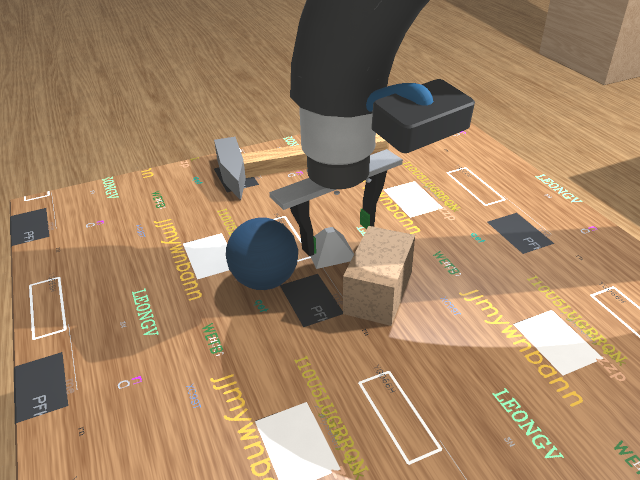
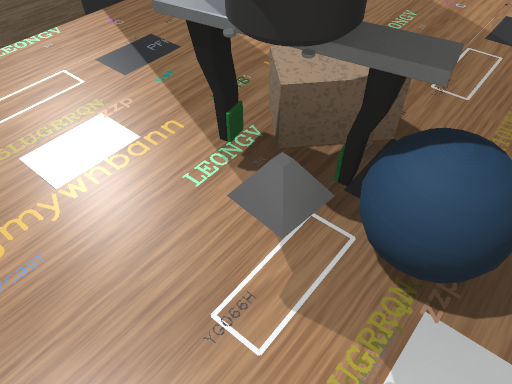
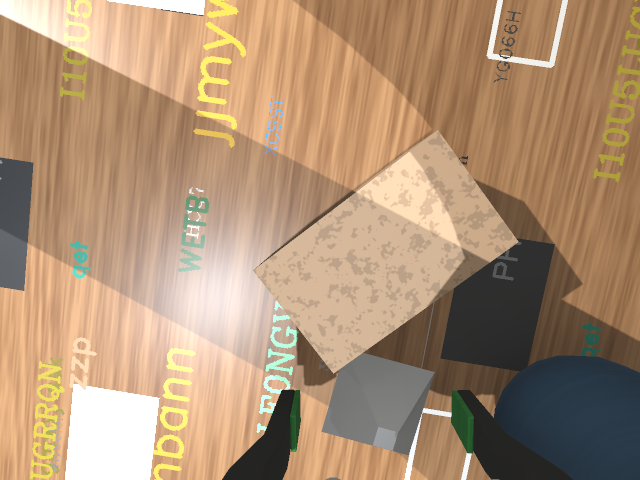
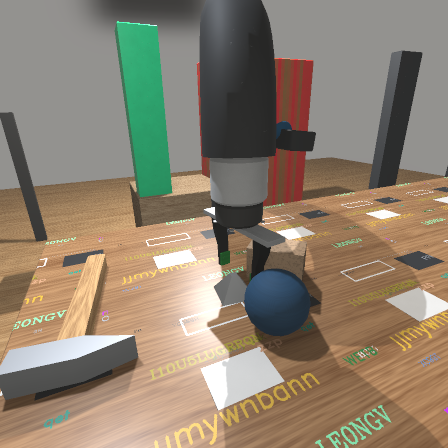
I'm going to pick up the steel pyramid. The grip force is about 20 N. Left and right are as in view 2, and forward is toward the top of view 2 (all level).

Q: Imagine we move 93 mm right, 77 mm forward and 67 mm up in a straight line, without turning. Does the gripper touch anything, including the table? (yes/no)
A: yes
